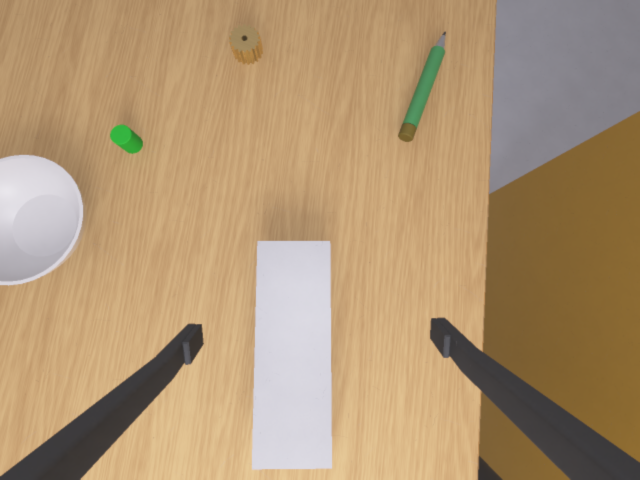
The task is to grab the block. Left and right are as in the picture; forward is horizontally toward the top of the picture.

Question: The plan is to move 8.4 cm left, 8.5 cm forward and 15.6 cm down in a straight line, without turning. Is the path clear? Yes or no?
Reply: Yes
